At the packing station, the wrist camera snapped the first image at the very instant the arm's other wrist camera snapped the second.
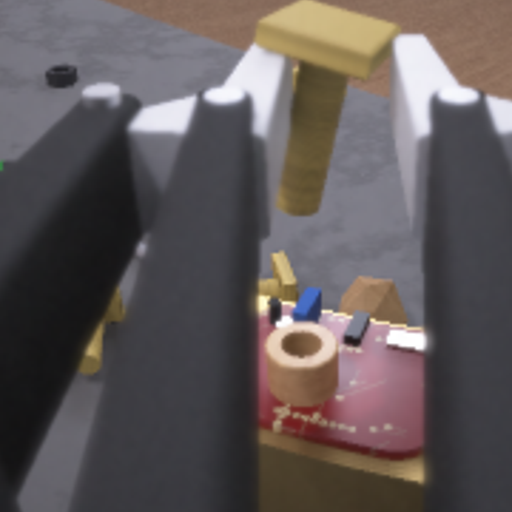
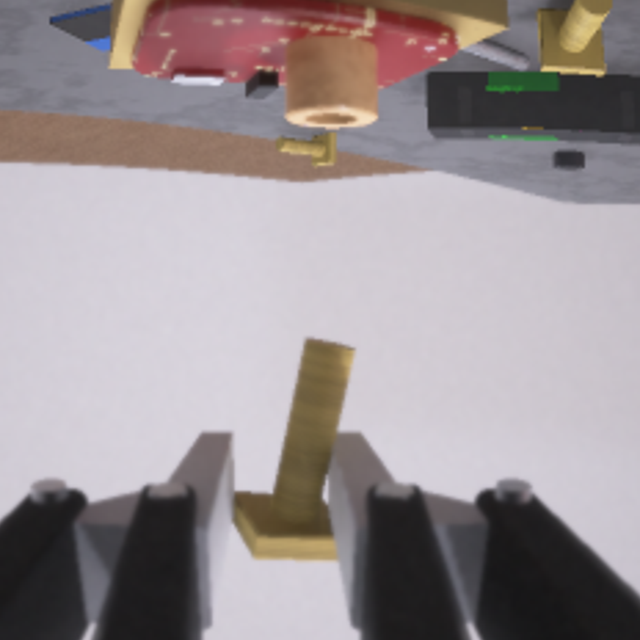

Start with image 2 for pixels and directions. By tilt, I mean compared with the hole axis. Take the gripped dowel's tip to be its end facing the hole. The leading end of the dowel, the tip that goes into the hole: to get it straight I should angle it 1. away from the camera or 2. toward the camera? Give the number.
2
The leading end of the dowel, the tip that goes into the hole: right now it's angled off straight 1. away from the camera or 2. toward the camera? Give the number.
1
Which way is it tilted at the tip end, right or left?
right
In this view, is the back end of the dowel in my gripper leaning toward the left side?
Yes
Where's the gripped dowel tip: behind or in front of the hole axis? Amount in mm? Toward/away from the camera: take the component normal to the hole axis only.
2.6 mm in front
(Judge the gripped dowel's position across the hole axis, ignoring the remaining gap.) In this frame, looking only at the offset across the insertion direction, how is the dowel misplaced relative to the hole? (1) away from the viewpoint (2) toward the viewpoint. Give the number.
2
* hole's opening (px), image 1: [301, 343]
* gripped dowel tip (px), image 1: [296, 203]
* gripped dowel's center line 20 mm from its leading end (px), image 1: [317, 104]
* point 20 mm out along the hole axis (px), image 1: [298, 270]
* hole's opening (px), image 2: [331, 119]
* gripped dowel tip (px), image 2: [330, 343]
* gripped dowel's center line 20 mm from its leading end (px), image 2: [305, 459]
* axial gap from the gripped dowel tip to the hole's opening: 37.3 mm
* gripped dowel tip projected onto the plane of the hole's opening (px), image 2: [331, 115]
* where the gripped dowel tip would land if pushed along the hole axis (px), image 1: [302, 352]
